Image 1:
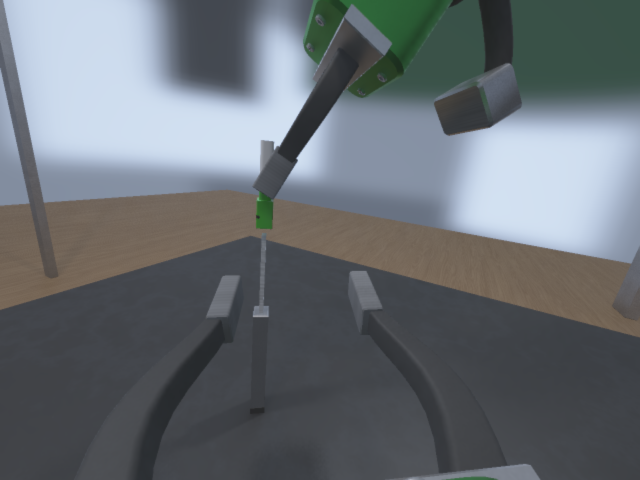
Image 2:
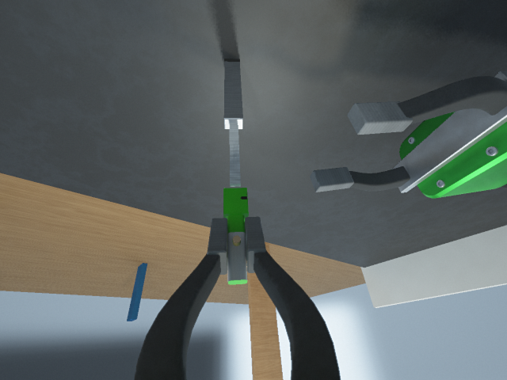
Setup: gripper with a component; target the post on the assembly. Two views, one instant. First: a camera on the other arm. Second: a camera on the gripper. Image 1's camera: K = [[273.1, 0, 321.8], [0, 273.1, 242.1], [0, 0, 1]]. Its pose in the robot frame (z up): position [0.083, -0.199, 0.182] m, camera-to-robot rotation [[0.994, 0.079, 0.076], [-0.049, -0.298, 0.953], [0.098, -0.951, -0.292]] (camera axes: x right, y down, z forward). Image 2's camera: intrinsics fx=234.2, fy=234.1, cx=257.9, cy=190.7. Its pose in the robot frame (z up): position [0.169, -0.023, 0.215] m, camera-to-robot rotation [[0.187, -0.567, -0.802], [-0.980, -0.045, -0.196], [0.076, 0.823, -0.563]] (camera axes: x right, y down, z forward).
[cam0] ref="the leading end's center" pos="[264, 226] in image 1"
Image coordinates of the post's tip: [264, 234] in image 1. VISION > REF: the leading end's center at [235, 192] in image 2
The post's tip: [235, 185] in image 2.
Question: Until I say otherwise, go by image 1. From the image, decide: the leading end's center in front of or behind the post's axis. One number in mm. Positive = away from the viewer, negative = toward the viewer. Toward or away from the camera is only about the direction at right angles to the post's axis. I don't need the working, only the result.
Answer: 0.0
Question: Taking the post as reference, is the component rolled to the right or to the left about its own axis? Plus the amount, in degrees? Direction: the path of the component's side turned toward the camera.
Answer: 0.0 degrees
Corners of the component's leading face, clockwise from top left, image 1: [256, 223], [272, 224], [272, 229], [255, 228]
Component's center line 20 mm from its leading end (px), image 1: [265, 193]
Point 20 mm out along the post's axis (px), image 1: [265, 201]
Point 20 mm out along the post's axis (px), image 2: [236, 215]
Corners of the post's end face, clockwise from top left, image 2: [229, 184], [240, 183], [240, 186], [230, 186]
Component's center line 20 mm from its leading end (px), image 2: [236, 224]
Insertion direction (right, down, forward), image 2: [-0.08, -0.82, 0.56]
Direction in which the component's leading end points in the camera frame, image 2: [-0.08, -0.82, 0.56]
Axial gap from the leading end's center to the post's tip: 5.0 mm
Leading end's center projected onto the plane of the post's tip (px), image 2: [235, 185]
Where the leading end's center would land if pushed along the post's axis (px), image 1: [264, 234]
